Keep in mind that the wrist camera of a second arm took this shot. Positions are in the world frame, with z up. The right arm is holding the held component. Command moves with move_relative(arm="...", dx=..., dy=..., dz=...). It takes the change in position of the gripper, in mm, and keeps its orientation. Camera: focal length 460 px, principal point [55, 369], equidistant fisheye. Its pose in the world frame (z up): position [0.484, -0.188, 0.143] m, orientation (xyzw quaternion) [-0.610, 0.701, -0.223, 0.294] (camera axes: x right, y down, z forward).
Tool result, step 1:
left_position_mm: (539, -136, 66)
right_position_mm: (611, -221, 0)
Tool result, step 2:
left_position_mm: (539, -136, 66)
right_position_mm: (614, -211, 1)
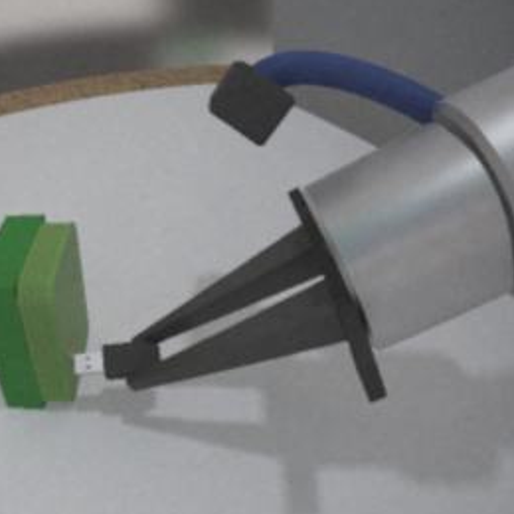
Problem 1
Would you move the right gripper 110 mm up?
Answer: move_relative(arm="right", dx=0, dy=0, dz=110)
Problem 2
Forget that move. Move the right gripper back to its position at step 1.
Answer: move_relative(arm="right", dx=-3, dy=-10, dz=-1)
